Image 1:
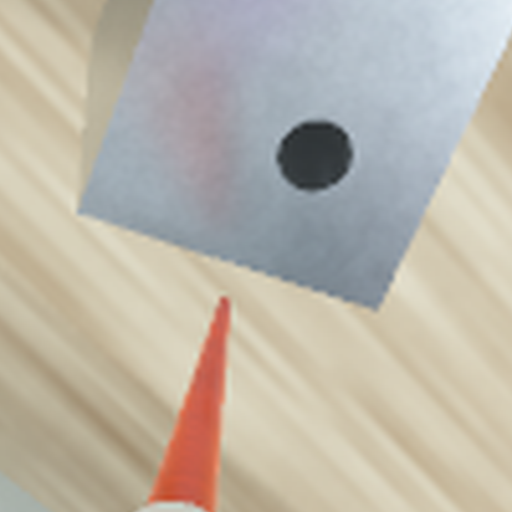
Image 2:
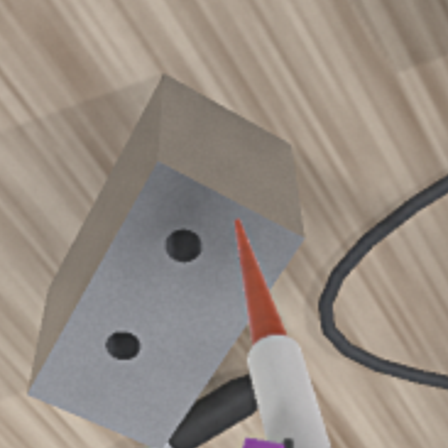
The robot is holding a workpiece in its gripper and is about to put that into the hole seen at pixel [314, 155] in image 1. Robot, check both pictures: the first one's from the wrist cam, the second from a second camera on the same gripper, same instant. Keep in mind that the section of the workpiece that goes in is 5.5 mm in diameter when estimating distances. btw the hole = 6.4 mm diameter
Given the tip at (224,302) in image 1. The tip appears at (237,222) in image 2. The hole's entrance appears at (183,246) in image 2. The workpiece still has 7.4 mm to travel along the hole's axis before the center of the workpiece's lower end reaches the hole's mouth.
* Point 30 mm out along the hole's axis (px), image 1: (335,325)
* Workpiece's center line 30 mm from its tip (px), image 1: (186,488)
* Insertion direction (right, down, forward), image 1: [0.05, -0.64, 0.77]
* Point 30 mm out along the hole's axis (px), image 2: (181,343)
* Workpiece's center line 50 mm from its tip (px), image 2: (289,412)
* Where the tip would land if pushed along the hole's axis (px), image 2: (236,201)
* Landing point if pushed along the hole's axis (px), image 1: (223,262)
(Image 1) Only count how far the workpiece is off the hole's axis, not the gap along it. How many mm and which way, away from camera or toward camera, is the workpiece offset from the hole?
9 mm away from the camera.
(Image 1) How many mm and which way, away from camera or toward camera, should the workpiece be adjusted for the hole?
9 mm toward the camera.
